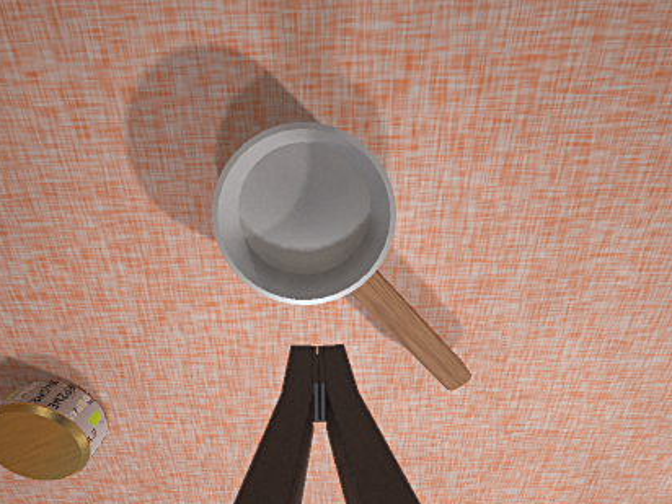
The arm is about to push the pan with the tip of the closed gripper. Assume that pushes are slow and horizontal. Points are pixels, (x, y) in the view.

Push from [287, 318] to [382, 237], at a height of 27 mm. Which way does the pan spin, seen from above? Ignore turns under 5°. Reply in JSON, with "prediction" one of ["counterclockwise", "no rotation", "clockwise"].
{"prediction": "counterclockwise"}
